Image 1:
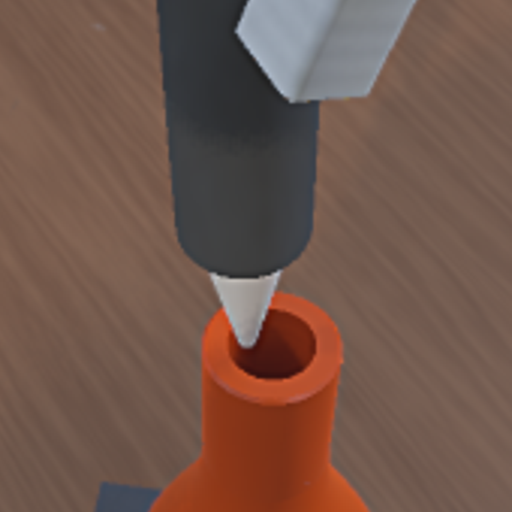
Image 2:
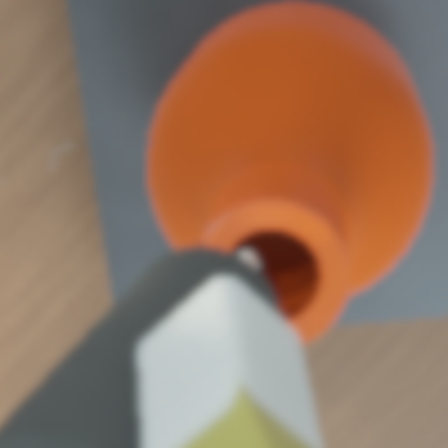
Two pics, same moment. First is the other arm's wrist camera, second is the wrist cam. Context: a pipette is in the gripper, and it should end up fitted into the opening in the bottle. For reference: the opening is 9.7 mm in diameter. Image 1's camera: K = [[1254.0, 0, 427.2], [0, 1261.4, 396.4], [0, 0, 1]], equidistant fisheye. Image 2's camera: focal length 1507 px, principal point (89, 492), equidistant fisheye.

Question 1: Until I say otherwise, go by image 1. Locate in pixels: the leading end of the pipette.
(247, 339)

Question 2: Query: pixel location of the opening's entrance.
(272, 344)

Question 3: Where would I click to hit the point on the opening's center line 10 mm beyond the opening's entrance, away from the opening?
(275, 282)

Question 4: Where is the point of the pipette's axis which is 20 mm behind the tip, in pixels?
(244, 223)

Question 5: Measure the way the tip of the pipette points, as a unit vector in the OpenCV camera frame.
[-0.11, 0.49, 0.86]

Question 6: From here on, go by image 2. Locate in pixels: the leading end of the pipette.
(246, 260)

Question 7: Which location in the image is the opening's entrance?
(272, 275)

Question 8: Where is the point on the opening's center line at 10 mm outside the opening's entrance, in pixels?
(267, 304)

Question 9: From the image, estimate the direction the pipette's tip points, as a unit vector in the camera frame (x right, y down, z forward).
[0.27, -0.38, 0.88]

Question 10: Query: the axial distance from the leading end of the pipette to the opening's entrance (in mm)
2.9

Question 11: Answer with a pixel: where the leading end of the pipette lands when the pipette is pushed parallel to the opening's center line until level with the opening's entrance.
(248, 253)

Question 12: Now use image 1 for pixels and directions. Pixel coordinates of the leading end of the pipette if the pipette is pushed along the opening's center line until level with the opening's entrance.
(246, 356)

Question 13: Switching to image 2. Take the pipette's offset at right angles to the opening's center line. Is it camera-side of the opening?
Yes.

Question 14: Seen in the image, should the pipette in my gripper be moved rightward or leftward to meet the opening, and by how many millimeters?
Rightward, 2.7 mm

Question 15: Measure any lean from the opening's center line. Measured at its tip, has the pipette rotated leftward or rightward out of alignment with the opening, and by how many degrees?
Rightward, 7°

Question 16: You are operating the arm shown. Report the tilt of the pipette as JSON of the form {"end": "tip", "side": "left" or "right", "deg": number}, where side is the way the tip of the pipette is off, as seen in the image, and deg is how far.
{"end": "tip", "side": "right", "deg": 7}

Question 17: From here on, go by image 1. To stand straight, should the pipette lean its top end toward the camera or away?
away

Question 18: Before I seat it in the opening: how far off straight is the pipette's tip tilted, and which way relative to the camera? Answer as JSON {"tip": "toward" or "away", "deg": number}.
{"tip": "away", "deg": 6}
